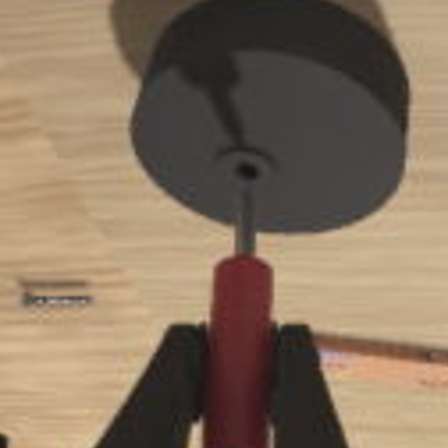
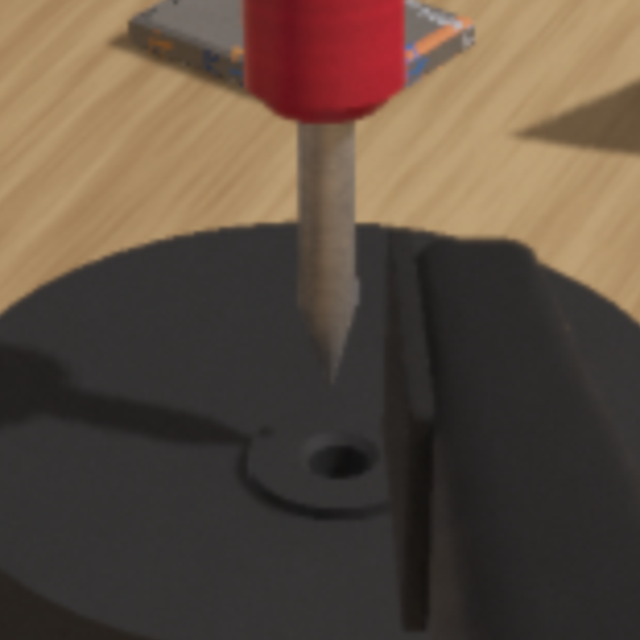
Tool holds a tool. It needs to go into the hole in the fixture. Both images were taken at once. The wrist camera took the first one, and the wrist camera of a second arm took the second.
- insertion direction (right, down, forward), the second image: [0.03, 0.87, 0.49]
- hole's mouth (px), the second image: (338,455)
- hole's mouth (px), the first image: (246,172)
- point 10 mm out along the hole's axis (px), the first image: (239,204)
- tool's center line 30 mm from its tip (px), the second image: (324,44)
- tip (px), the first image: (248,186)
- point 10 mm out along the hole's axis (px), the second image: (338,355)
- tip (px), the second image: (329,381)

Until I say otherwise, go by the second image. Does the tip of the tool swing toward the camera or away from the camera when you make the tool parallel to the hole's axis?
away

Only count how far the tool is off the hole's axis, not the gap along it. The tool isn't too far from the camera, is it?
Yes, it is.

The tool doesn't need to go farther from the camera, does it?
No, it doesn't.
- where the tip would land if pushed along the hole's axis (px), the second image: (329,439)
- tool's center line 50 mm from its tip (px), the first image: (238,363)
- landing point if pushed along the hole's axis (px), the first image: (251,167)

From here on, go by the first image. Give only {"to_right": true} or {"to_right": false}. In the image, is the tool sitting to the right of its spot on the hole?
{"to_right": true}

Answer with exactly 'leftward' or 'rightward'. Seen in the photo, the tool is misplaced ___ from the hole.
rightward
